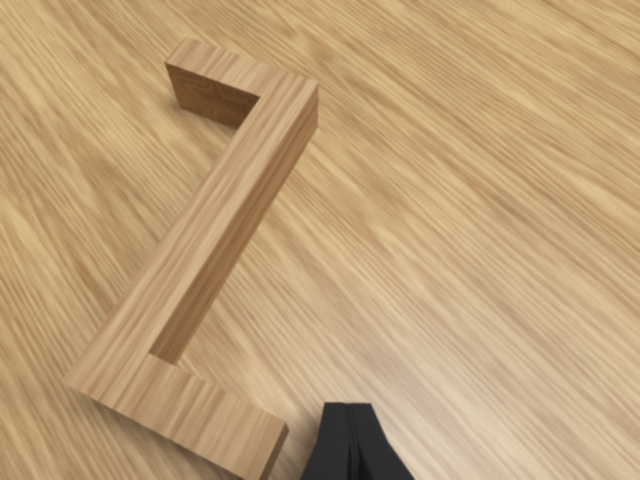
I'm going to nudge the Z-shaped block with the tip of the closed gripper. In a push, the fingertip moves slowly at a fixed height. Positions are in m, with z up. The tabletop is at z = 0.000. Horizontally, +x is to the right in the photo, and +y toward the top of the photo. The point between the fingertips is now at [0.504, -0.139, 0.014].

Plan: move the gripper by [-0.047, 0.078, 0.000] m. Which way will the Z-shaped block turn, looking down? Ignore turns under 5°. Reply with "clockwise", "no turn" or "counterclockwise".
no turn

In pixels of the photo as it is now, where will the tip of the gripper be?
[215, 211]

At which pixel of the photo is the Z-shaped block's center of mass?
[219, 224]

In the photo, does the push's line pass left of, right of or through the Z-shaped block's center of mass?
Through it
